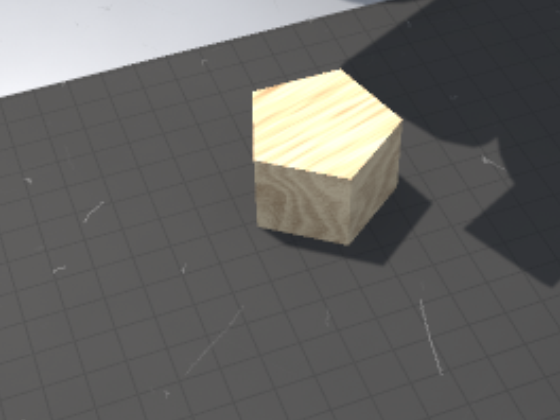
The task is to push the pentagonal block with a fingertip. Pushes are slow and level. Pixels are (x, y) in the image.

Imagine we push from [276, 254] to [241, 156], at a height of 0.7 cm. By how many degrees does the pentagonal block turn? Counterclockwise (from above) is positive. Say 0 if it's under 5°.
-51
